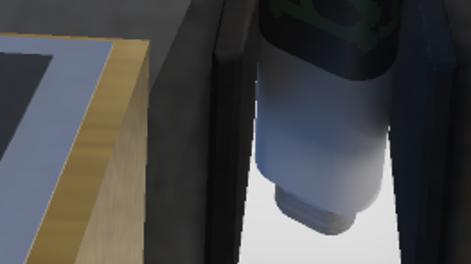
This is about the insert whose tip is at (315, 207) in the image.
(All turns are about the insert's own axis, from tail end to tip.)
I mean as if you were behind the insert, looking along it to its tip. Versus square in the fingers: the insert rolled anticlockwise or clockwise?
clockwise
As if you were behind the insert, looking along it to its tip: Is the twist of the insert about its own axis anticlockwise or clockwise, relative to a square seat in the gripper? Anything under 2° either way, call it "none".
clockwise
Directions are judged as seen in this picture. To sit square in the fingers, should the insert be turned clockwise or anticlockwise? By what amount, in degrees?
27.6° anticlockwise
